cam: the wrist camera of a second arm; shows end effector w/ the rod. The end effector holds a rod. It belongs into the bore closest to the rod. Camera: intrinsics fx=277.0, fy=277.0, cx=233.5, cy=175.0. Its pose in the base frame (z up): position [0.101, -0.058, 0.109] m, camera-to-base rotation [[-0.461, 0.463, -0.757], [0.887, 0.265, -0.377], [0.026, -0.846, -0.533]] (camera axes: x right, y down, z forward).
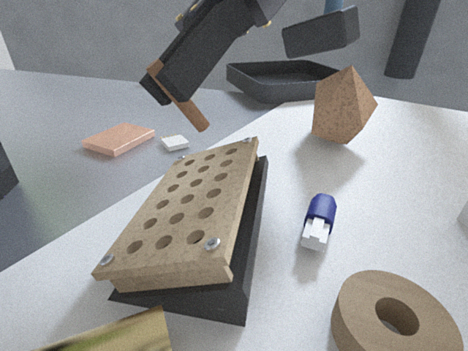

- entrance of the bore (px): [226, 163]
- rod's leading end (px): [204, 127]
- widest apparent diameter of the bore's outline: 14 px
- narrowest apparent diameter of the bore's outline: 6 px
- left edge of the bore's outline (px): [219, 166]
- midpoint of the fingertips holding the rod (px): [162, 91]
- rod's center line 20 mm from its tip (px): [179, 96]
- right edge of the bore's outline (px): [232, 160]
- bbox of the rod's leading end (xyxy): [198, 122, 209, 132]
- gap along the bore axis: 24.2 mm
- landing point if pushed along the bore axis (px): [221, 166]
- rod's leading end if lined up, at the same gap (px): [209, 124]
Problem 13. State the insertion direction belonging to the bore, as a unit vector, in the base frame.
[-0.11, 0.37, -0.92]
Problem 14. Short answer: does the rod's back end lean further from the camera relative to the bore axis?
no
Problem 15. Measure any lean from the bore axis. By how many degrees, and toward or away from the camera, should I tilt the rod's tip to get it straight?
9 degrees, toward the camera.
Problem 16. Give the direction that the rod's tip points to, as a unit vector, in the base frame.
[-0.37, 0.44, -0.82]
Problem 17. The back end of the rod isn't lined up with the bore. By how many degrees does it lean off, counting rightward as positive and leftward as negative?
-14°
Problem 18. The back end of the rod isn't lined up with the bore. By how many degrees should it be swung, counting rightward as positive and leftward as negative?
+14°
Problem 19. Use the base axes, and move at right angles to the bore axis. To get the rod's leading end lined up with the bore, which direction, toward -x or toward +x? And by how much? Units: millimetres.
3.2 mm -x
